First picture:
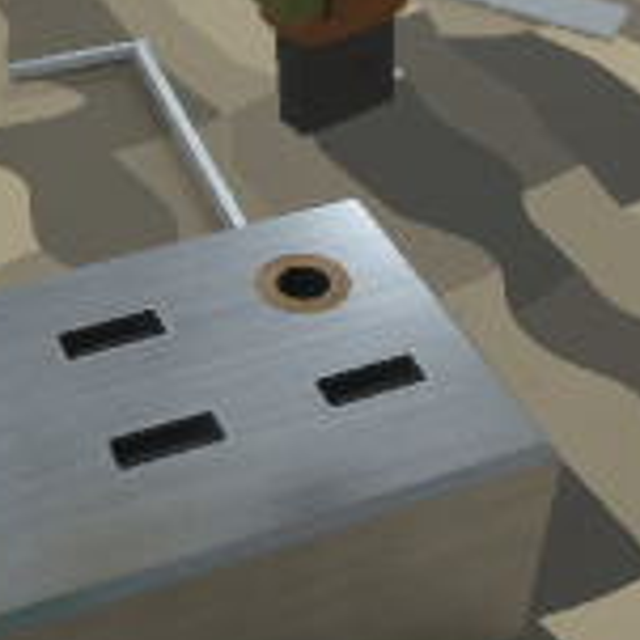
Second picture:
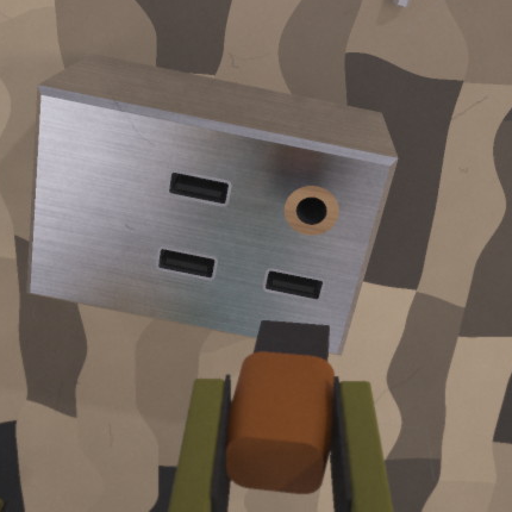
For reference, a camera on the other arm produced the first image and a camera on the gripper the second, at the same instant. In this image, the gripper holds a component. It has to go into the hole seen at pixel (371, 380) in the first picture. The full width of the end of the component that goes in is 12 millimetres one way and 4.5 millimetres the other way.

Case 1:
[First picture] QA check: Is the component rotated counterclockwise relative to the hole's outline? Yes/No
Yes
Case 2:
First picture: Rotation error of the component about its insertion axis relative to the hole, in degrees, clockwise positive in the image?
-11
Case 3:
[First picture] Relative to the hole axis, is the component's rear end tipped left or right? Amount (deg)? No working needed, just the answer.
Left, 4°
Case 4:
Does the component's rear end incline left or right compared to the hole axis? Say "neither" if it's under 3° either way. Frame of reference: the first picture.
Left
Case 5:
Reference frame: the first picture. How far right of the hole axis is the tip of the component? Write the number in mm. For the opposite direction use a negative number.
-5
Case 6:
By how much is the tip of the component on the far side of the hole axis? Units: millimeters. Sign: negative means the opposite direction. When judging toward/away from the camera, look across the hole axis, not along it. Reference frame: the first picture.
8
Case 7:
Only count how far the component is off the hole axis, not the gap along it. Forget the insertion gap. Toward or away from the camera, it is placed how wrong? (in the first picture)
Too far away from the camera
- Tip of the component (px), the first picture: [338, 110]
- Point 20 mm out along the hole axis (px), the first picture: [381, 242]
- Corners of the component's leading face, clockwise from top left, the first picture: [279, 121], [370, 83], [396, 101], [303, 139]
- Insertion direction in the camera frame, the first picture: [-0.01, 0.70, 0.72]
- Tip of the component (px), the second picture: [295, 332]
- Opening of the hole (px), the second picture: [293, 284]
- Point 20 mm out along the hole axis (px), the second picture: [290, 340]
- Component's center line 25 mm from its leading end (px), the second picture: [278, 441]
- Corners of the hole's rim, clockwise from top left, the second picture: [268, 270], [323, 281], [318, 299], [264, 288]
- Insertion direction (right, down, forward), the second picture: [0.06, -0.35, 0.93]
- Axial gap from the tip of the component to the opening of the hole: 31 mm
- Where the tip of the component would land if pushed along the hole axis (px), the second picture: [299, 246]
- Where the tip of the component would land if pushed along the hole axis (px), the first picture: [328, 329]
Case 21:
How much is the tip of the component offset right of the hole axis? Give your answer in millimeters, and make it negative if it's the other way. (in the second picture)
1
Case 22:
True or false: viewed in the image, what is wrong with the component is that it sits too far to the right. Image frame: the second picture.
True
